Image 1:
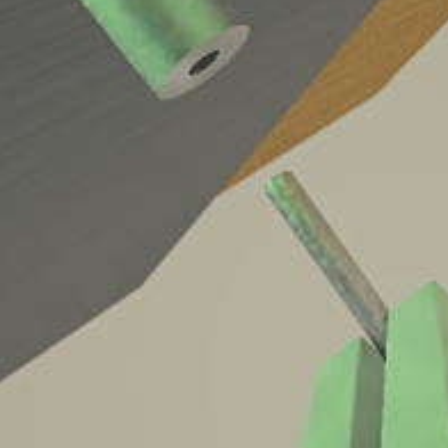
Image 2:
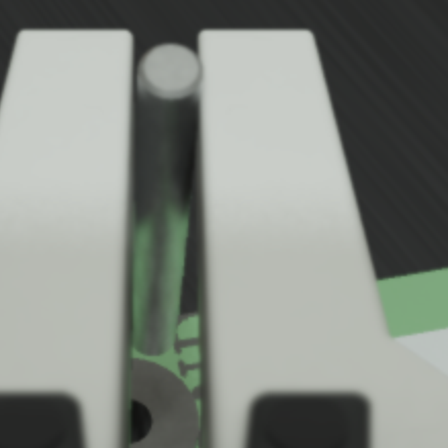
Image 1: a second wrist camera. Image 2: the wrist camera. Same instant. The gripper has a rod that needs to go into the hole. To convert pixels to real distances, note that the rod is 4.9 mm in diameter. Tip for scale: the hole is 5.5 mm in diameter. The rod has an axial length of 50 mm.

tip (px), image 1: x=276, y=179
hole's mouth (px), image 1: x=203, y=63
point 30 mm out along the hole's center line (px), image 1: x=335, y=233
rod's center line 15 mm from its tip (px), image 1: x=335, y=263
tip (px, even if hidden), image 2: x=152, y=335
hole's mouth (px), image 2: x=127, y=421
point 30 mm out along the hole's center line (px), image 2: x=129, y=281
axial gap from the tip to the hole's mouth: 0.0185 m
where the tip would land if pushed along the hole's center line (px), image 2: x=148, y=417
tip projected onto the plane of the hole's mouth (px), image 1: x=194, y=73
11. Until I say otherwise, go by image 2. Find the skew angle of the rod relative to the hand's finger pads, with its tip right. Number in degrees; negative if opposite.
-2
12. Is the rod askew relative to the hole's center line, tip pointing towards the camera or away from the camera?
away
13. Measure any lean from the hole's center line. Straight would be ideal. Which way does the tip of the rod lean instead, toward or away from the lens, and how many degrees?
Away from the lens, 6°
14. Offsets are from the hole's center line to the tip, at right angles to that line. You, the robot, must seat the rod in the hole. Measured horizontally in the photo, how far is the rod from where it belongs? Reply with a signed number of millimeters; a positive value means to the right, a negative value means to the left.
+2.4 mm
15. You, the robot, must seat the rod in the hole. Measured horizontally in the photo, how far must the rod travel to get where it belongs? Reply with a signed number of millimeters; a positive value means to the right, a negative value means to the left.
-2.4 mm
